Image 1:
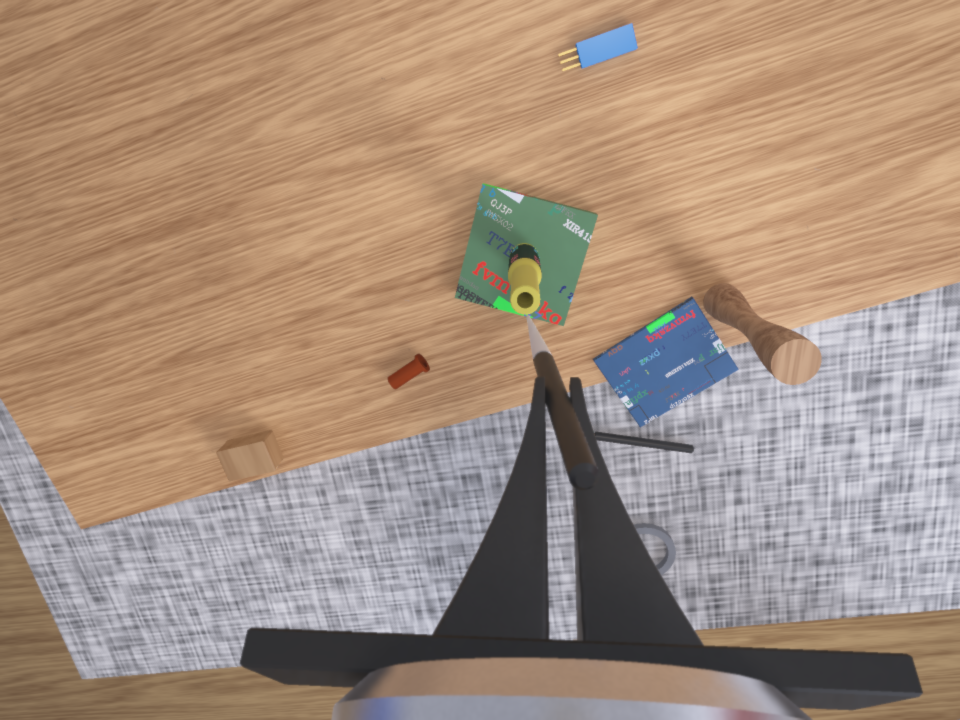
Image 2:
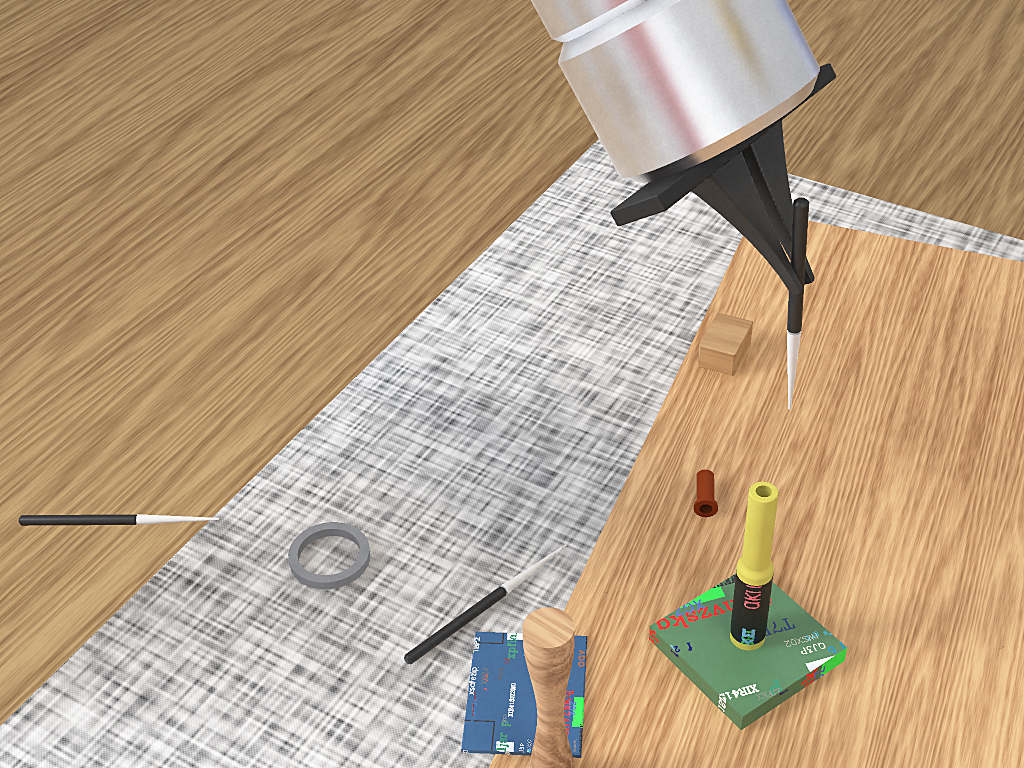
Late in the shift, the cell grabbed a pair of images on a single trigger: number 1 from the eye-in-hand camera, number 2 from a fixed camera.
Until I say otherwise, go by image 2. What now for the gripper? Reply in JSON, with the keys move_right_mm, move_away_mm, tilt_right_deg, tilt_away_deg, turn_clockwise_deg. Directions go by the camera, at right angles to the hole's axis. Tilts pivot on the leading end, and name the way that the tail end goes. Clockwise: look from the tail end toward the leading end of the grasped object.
{"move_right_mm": -6.2, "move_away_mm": 3.9, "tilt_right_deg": 3, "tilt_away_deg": 4, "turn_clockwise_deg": 0}
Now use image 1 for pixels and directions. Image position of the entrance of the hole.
(525, 300)
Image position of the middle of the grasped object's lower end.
(527, 316)
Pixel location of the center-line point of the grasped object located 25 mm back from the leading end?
(536, 340)
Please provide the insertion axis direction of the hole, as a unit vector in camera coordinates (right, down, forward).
[0.06, -0.33, 0.94]
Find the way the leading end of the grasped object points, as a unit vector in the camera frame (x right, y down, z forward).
[-0.03, -0.34, 0.94]
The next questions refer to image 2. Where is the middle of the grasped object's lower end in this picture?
(789, 408)
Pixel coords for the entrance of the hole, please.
(763, 491)
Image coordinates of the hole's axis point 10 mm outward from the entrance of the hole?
(765, 473)
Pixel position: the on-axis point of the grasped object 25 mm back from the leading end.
(792, 361)
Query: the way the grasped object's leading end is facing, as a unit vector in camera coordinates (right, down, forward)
[0.09, 0.70, 0.70]
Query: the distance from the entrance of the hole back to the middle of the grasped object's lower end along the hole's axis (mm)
50
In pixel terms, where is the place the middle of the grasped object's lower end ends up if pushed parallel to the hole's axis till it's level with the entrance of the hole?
(778, 500)
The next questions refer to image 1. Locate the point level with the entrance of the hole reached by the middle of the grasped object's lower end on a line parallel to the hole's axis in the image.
(526, 282)
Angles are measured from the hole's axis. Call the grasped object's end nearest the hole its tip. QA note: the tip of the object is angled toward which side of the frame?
Left
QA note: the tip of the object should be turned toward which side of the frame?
Right
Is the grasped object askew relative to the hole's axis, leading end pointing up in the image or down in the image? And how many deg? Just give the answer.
0°
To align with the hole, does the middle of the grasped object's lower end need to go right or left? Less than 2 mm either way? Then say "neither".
neither
